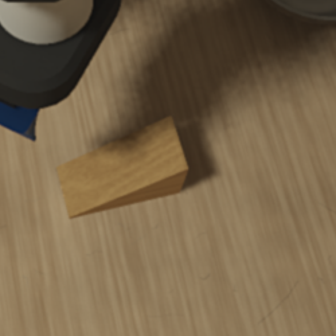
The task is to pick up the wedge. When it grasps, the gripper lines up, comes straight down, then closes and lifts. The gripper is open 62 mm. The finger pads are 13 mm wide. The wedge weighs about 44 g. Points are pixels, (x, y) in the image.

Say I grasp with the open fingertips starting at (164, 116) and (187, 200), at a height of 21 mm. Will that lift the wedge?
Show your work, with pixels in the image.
Way in: clear.
The fingers overlap it by 23 mm from their tips.
Width at the pads: 37 mm
Once gripped, the pads press on it head-on.
Weight: about 44 g
Center of mass: (134, 168), 27 mm horizontally from the middle of where it's gripped
The pads can hold that.
Answer: Yes
